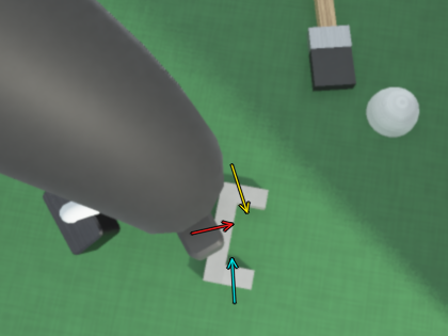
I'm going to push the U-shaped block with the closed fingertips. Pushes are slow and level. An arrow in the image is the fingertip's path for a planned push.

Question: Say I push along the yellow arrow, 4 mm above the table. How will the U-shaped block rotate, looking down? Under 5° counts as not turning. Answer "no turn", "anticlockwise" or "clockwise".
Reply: clockwise
